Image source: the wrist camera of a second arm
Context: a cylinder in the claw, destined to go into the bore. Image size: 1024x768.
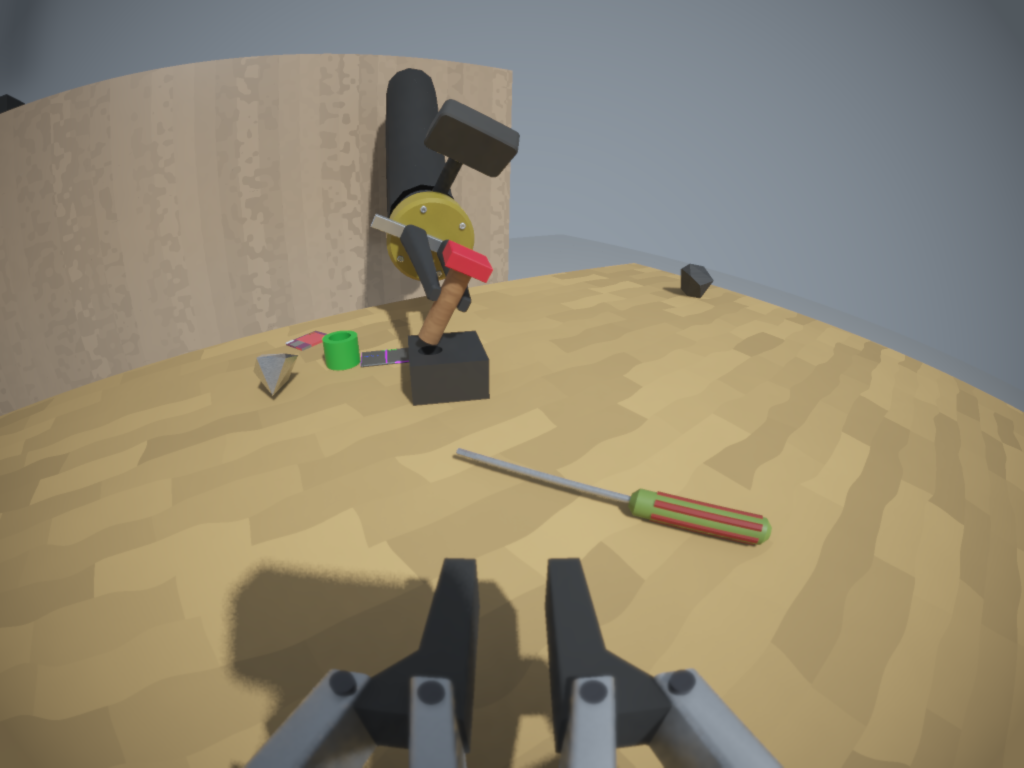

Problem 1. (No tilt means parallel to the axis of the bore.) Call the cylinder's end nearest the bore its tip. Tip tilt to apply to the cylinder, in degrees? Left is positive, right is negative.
-26°

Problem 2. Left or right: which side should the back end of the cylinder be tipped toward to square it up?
Left

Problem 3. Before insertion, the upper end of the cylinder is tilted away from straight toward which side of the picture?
Right

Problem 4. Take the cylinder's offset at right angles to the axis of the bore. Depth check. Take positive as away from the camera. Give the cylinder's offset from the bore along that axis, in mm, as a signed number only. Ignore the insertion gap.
+4.7
